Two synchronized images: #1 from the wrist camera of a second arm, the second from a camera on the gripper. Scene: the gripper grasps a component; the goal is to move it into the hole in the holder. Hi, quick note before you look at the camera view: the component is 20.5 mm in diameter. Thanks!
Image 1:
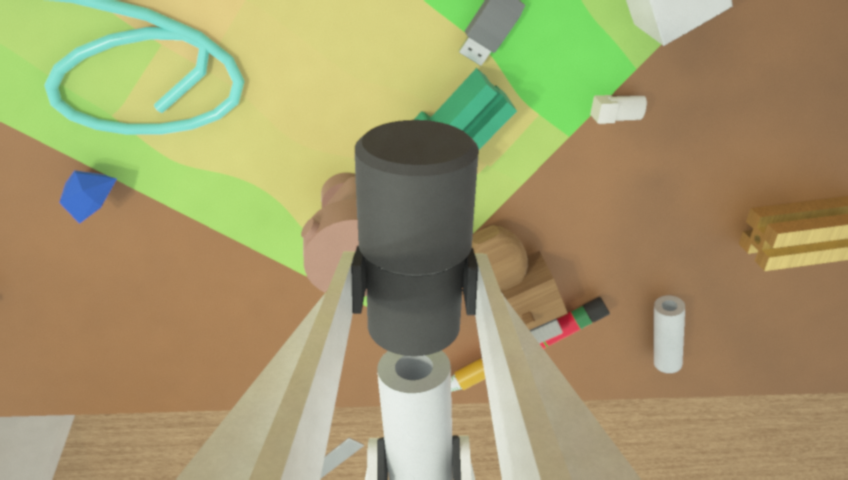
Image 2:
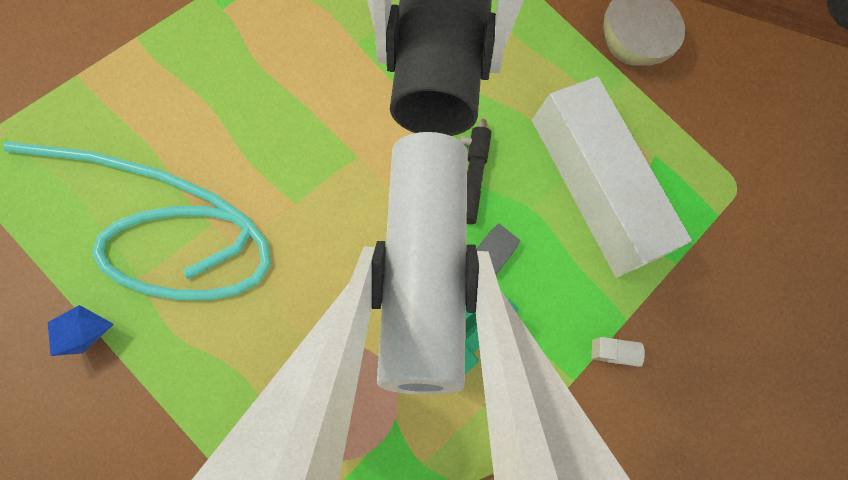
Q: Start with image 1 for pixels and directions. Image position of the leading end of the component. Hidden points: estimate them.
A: (413, 366)

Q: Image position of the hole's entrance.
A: (413, 325)

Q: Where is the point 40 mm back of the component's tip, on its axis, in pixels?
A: (420, 461)

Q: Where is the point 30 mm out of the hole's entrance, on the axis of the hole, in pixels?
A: (412, 402)

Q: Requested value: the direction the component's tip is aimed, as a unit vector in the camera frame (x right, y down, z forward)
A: [-0.04, -0.85, -0.52]

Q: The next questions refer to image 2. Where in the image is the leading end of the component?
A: (429, 152)

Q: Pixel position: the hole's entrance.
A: (433, 114)

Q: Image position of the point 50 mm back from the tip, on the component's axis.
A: (422, 333)

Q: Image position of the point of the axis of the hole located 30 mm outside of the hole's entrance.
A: (422, 211)

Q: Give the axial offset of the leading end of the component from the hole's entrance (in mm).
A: 13 mm

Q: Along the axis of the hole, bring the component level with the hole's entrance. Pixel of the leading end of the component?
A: (434, 110)

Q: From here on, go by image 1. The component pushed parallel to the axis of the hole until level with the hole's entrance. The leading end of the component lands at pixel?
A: (414, 330)

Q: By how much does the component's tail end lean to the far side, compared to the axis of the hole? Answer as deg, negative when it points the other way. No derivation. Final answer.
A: -1

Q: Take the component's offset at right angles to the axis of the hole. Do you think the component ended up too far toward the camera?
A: Yes

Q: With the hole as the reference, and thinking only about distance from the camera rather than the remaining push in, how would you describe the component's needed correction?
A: Further from the camera

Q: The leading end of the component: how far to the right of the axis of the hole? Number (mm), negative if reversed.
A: 0

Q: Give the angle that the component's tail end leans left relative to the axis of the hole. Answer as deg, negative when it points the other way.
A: -3

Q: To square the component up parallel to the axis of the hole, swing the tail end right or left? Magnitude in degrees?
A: Left, 3°

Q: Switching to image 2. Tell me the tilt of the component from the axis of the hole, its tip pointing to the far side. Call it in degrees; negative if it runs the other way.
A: 1
